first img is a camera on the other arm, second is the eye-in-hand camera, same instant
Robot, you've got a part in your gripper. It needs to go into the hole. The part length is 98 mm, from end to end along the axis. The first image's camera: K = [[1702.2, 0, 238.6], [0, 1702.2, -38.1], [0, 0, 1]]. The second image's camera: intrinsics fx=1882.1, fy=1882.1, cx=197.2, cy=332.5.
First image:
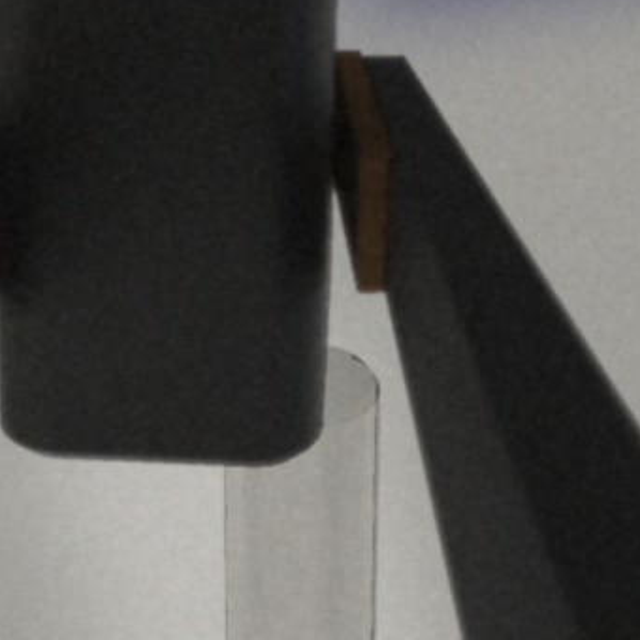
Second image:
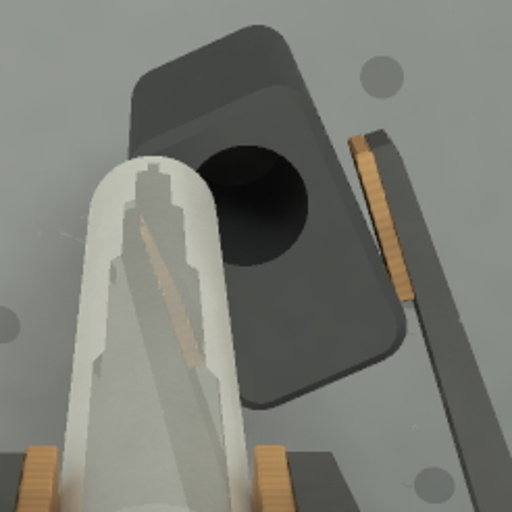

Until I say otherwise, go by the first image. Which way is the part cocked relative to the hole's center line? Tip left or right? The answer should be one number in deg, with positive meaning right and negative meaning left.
-0.5
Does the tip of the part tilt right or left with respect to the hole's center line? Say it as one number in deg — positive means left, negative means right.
0.5
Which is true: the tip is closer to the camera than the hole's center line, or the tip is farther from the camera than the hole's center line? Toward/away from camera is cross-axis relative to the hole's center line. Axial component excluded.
farther
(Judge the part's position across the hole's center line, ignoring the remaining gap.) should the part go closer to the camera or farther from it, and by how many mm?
closer to the camera, 5.8 mm
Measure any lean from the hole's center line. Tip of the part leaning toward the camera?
No
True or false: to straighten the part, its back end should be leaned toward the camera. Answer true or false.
false
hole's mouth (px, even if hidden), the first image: (190, 299)
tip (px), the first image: (301, 377)
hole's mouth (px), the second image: (246, 206)
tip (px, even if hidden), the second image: (152, 215)
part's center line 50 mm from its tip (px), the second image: (154, 362)
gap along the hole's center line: 11.5 mm
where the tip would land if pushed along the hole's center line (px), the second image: (152, 192)
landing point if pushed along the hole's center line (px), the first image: (303, 269)
